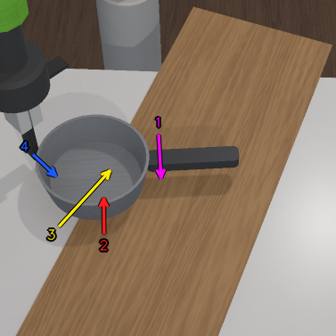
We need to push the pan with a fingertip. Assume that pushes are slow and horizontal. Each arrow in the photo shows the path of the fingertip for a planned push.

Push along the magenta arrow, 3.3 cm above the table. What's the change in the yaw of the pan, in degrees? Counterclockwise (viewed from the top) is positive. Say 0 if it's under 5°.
-26
